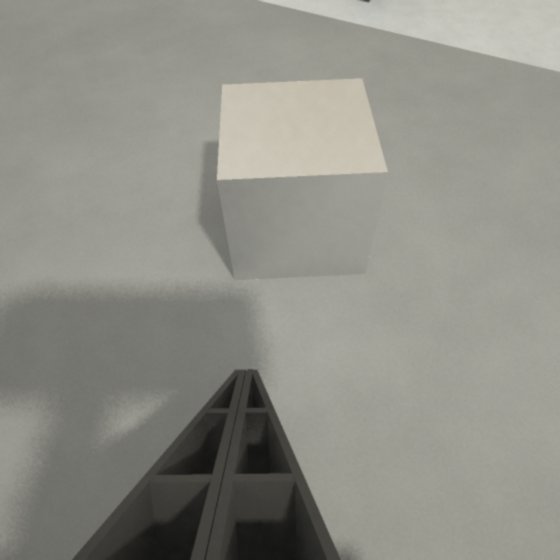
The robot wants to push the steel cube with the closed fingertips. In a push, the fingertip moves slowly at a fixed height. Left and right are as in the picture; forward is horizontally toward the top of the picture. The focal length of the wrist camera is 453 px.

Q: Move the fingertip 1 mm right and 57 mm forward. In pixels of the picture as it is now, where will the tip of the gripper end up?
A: [257, 221]

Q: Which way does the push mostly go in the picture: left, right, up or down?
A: up

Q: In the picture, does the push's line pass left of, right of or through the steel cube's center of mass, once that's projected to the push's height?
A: Left of it

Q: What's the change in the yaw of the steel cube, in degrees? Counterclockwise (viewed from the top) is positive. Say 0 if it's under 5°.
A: -15

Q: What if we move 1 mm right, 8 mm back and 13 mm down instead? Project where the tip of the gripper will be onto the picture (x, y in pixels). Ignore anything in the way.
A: [252, 439]

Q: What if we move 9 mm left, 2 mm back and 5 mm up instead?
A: [207, 390]

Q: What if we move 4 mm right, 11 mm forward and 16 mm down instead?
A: [266, 374]
